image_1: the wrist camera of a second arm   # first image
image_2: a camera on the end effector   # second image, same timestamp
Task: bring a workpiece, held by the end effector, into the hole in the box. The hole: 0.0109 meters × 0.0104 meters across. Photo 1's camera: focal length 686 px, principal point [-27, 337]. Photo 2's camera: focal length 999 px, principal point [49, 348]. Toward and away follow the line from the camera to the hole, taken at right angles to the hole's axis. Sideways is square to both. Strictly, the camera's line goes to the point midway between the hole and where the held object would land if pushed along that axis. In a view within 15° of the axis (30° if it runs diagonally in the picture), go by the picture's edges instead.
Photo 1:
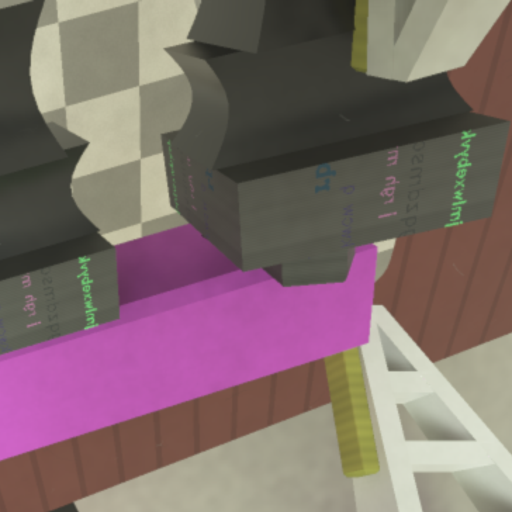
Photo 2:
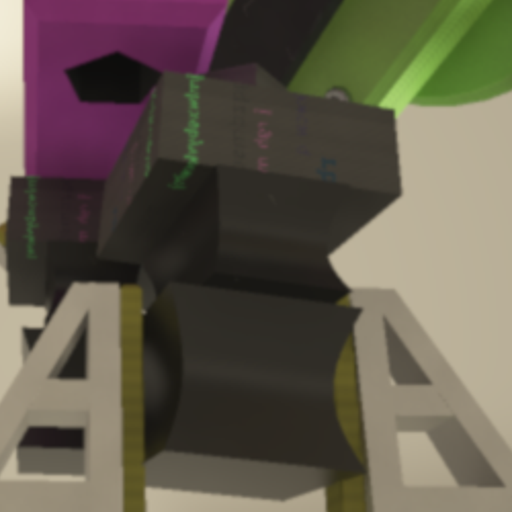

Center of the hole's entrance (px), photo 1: [244, 234]
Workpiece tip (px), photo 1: [307, 268]
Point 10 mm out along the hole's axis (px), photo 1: [244, 162]
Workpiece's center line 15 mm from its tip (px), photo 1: [309, 143]
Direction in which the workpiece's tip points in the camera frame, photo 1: [0.21, 0.86, 0.46]
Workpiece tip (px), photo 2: [237, 89]
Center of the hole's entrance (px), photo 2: [113, 81]
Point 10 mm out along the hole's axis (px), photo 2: [111, 164]
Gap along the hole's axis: 0.3 mm
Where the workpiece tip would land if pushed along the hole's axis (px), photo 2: [237, 87]
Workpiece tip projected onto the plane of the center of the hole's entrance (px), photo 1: [307, 271]
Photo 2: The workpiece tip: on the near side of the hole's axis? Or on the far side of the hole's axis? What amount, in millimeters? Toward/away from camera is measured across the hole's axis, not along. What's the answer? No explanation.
2.1 mm to the far side
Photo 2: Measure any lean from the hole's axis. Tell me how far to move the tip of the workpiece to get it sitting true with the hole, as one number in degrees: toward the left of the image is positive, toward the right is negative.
2°
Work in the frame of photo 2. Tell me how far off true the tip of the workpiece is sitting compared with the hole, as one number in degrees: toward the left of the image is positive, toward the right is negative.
-2°
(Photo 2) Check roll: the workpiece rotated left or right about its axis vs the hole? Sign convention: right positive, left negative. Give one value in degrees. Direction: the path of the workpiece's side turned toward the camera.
9
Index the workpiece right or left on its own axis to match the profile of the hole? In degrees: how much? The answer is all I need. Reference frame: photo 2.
9° left
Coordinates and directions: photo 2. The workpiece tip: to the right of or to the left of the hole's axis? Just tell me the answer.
Right
